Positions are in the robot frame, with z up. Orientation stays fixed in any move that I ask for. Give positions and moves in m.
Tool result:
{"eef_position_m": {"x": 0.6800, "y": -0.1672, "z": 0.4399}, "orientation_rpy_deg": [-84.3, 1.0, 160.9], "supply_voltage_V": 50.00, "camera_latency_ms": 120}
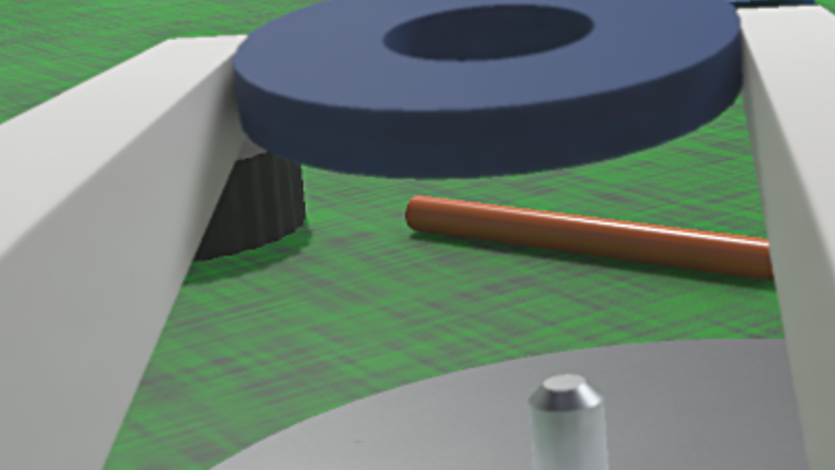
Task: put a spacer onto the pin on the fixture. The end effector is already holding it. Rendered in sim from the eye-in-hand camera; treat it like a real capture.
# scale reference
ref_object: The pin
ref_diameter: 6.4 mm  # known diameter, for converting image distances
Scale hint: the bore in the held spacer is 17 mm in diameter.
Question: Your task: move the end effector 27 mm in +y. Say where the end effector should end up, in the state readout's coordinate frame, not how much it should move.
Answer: {"x": 0.6800, "y": -0.1402, "z": 0.4399}
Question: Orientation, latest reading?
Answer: [-84.3, 1.0, 160.9]
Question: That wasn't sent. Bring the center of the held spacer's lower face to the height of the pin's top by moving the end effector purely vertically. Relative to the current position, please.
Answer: {"x": 0.0000, "y": 0.0000, "z": -0.0261}
